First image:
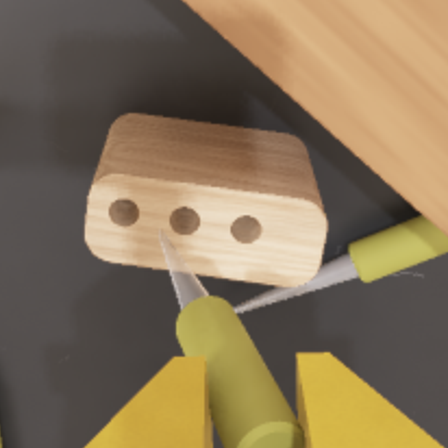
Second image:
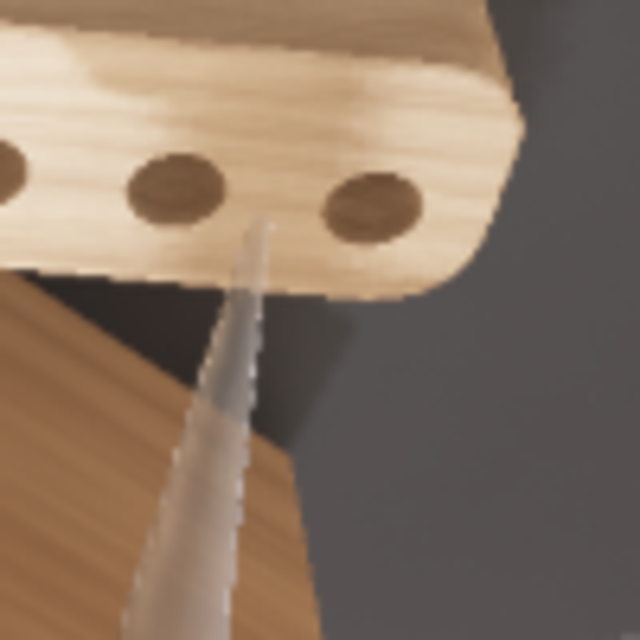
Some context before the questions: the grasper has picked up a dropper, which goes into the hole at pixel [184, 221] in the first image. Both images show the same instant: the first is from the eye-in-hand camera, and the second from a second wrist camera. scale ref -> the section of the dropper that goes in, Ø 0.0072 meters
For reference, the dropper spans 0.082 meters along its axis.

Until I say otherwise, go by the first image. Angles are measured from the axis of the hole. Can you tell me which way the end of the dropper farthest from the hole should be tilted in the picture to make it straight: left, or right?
Left
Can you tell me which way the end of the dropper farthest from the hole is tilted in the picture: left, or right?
Right
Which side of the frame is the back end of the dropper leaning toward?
Right
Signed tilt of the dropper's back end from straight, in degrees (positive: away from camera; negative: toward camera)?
-5°
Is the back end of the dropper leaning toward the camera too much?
Yes
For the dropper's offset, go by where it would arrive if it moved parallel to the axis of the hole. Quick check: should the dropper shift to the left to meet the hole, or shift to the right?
It should shift to the right.
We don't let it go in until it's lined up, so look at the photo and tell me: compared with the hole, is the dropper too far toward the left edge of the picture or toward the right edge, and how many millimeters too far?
Toward the left edge, 6 mm
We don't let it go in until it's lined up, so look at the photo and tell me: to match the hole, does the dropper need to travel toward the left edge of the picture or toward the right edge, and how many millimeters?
Toward the right edge, 6 mm
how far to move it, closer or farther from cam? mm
closer, 1 mm
